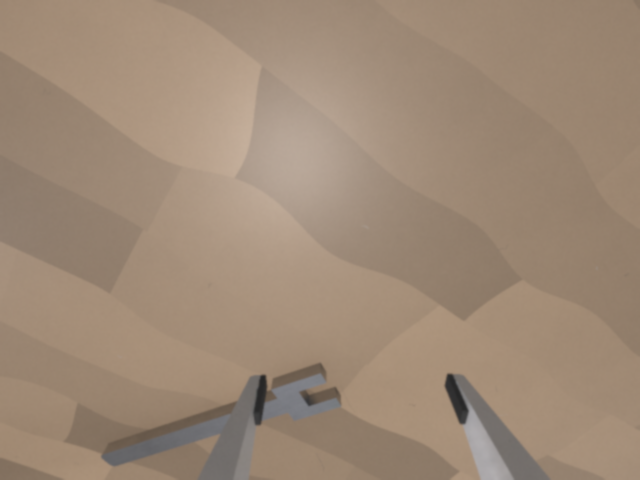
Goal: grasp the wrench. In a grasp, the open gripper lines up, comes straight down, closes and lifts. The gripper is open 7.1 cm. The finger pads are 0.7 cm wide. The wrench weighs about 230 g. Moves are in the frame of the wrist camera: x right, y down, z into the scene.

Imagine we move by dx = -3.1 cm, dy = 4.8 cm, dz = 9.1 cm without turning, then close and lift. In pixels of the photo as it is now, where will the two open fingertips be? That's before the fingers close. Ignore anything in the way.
(241, 394) and (347, 393)

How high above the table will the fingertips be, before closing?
0.5 cm

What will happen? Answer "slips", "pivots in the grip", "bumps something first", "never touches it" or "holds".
holds

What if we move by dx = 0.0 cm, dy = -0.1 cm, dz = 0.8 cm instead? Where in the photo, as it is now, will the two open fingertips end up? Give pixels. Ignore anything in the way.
(269, 369) and (438, 368)
